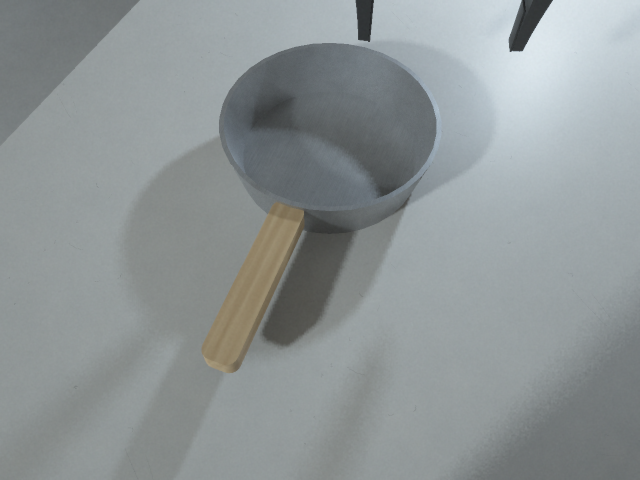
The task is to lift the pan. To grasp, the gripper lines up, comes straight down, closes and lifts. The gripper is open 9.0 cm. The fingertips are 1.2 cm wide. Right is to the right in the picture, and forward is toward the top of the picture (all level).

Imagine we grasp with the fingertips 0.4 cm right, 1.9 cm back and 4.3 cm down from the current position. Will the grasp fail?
Yes
